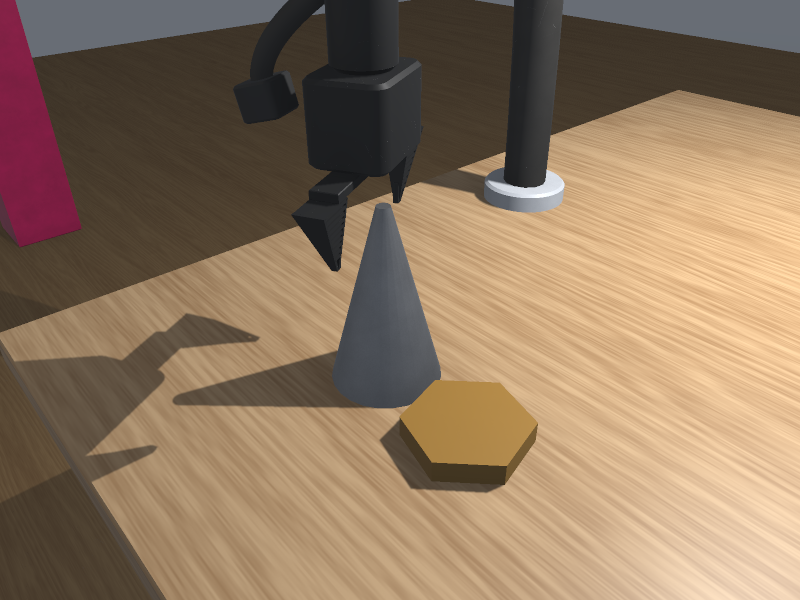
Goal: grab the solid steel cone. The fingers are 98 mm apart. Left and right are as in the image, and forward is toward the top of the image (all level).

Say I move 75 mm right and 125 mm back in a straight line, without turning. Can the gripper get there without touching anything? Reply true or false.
true
